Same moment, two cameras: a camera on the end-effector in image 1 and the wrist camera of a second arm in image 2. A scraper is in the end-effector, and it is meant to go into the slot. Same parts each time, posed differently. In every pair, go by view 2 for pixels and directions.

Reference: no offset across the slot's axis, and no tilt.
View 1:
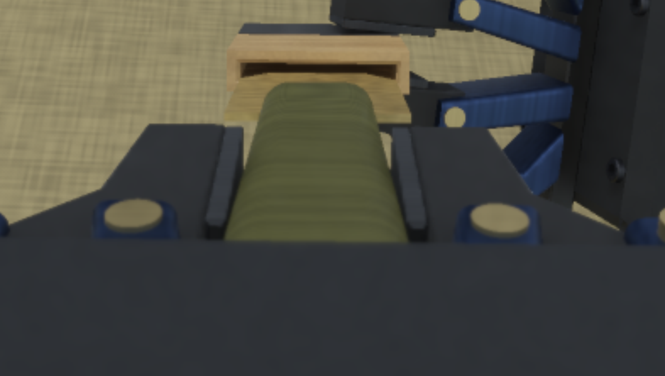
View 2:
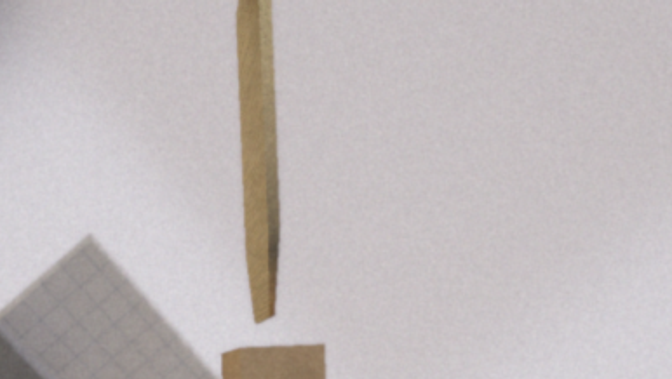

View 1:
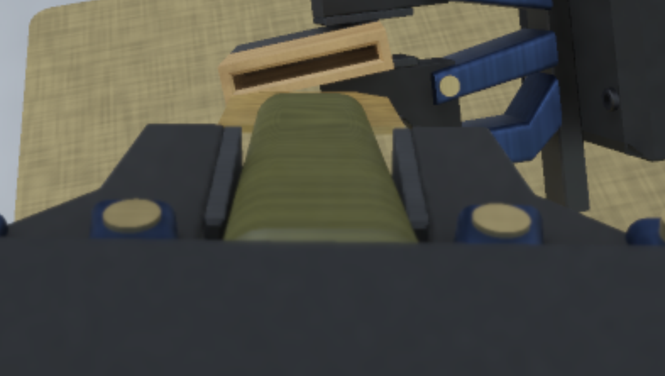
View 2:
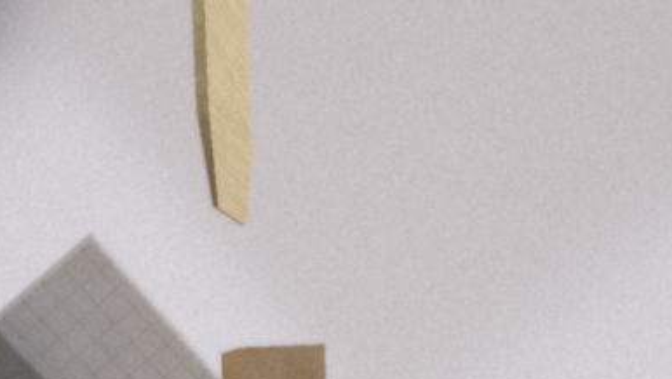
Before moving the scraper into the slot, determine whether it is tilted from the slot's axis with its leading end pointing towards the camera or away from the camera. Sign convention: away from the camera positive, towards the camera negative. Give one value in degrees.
+2
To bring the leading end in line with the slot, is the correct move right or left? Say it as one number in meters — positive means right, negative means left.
+0.0030
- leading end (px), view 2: (230, 217)
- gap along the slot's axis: 0.0137 m
